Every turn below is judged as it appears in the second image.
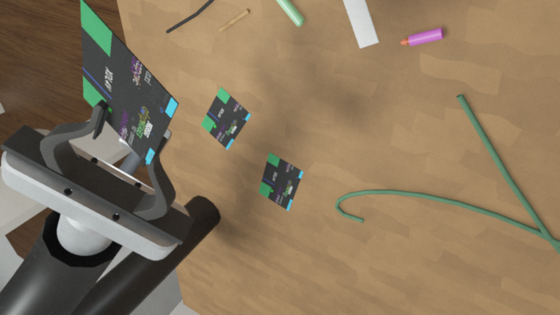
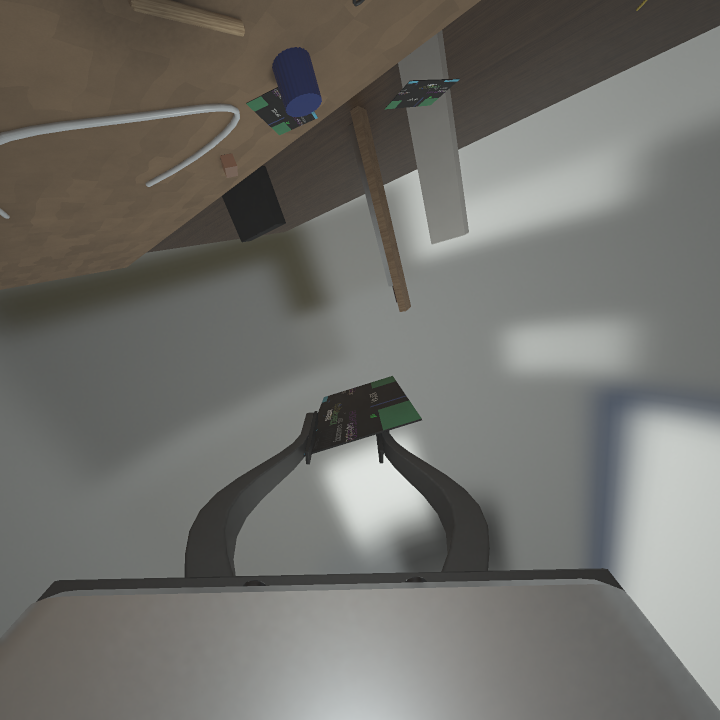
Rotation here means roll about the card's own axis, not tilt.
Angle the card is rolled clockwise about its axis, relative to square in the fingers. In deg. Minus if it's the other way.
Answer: -17
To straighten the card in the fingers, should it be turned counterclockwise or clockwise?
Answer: Clockwise
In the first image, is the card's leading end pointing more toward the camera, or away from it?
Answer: Toward
